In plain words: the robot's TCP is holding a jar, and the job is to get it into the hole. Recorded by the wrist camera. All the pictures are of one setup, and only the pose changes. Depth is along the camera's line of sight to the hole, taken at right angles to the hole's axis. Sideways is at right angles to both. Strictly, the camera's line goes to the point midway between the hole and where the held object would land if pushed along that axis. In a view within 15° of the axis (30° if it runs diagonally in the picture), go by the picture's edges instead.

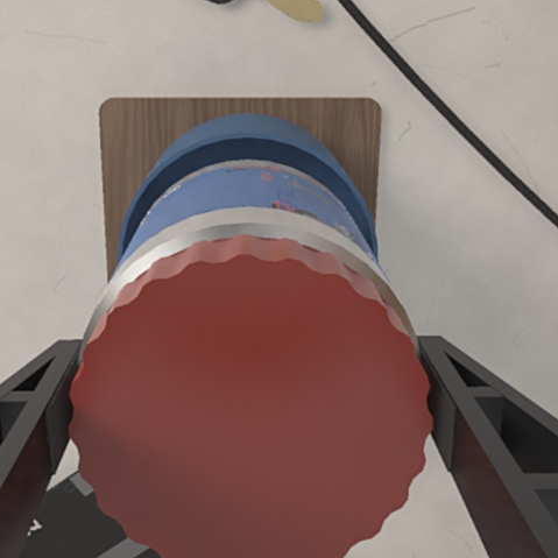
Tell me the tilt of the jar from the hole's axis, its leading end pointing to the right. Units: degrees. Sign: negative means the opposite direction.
0
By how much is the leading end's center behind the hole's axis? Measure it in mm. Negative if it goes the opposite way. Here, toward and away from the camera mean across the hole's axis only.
0
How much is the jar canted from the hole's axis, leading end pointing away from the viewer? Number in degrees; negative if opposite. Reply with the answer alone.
0
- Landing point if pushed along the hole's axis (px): (247, 263)
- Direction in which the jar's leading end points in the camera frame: [0.02, -0.28, 0.96]
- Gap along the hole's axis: 11 mm

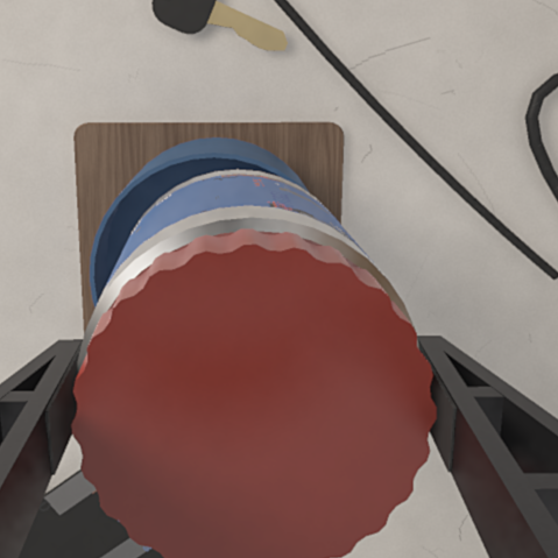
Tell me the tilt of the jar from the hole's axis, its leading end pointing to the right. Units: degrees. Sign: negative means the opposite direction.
-1
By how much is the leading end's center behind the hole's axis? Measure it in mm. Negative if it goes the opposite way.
-3
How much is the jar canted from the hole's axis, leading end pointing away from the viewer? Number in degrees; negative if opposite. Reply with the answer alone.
0
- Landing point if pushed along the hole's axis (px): (236, 267)
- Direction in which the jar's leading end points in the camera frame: [-0.03, -0.23, 0.97]
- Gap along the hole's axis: 19 mm

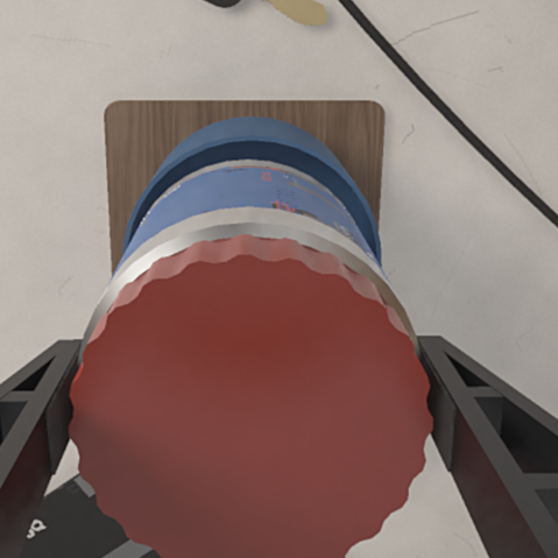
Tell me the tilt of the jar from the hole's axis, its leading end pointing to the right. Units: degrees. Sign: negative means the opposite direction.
0
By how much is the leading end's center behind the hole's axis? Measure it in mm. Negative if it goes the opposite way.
-1
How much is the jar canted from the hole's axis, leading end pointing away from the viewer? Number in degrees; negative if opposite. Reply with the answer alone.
0
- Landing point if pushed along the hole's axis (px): (247, 262)
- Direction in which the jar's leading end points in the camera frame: [0.02, -0.28, 0.96]
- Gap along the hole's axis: 12 mm

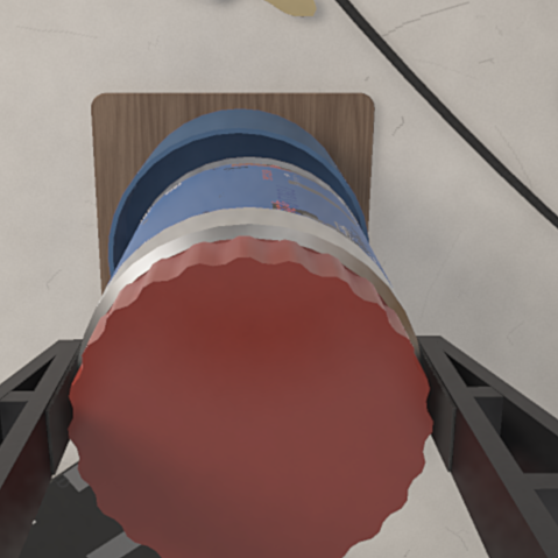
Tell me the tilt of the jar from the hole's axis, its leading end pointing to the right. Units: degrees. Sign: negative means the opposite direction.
0
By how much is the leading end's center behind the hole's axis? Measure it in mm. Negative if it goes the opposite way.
0
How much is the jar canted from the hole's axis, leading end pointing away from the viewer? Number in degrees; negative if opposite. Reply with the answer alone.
0
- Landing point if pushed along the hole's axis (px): (248, 260)
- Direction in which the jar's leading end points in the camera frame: [0.02, -0.29, 0.96]
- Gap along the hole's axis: 10 mm

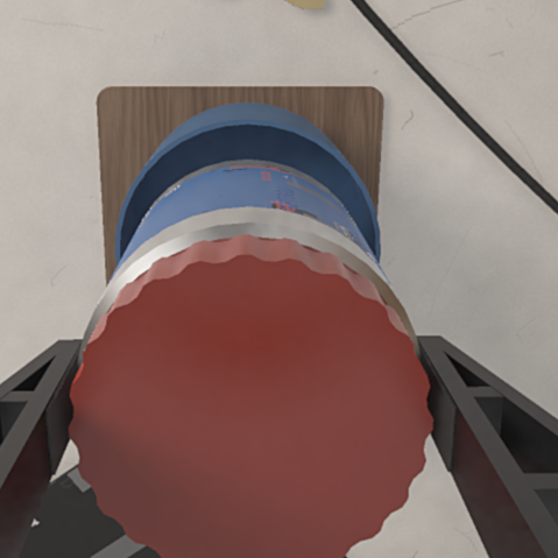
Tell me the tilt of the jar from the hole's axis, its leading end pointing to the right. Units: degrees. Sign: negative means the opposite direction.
0
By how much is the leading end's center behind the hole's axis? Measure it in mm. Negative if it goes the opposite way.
4
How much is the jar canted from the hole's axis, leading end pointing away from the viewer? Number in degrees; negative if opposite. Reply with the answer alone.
0
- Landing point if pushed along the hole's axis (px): (247, 266)
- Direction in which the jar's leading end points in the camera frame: [0.01, -0.28, 0.96]
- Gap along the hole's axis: 8 mm

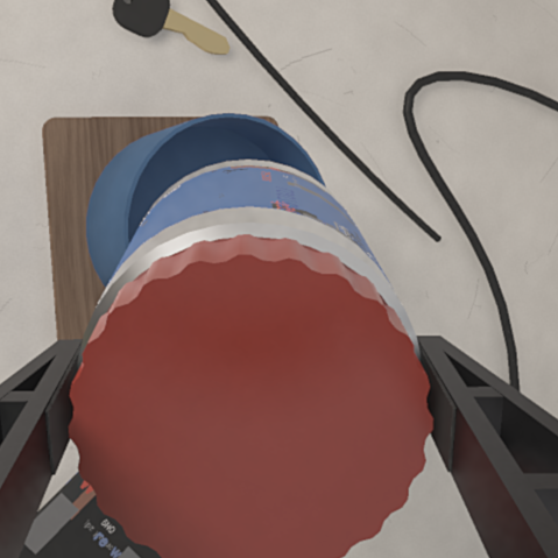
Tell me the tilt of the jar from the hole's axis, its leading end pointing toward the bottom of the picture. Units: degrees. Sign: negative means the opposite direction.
-17
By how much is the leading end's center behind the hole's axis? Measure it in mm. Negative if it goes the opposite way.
-12
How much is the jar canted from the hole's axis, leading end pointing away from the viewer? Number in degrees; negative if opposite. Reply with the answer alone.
25
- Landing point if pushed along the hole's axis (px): (198, 267)
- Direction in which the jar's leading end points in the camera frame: [0.02, -0.28, 0.96]
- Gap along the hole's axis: 37 mm

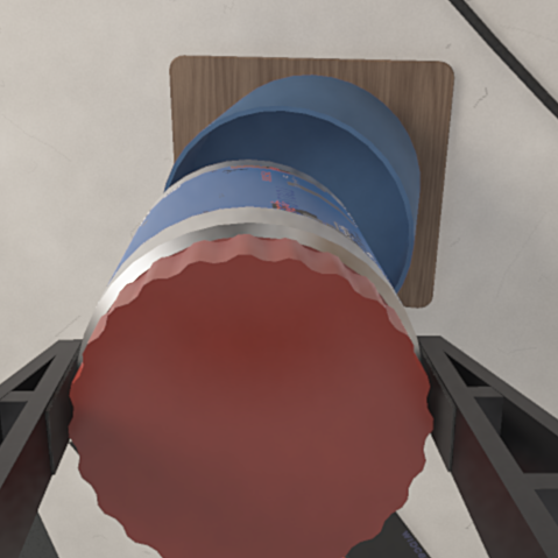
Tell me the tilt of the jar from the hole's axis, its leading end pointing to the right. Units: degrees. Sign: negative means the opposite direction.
-10
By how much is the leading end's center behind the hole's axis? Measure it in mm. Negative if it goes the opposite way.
7
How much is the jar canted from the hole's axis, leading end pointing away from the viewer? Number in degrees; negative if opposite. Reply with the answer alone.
13
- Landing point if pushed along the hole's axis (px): (263, 248)
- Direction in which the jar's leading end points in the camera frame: [0.02, -0.28, 0.96]
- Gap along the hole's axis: 19 mm

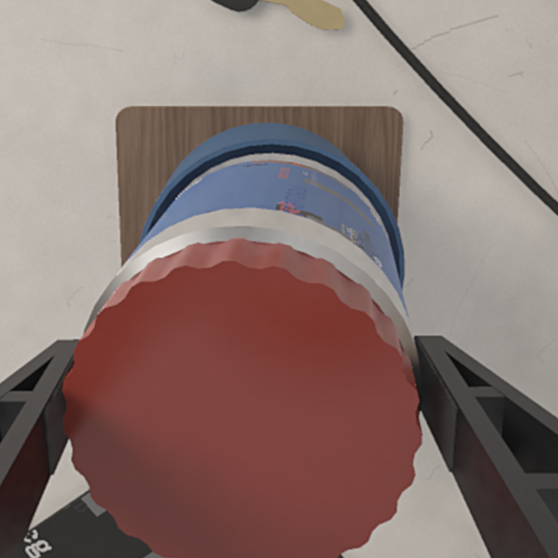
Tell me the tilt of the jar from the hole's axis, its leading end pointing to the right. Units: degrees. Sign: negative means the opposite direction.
7
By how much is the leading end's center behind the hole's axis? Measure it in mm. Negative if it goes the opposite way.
-3
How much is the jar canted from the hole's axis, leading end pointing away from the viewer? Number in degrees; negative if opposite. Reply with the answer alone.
-3
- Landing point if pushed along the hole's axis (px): (271, 263)
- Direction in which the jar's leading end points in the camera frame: [0.13, -0.31, 0.94]
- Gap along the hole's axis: 5 mm
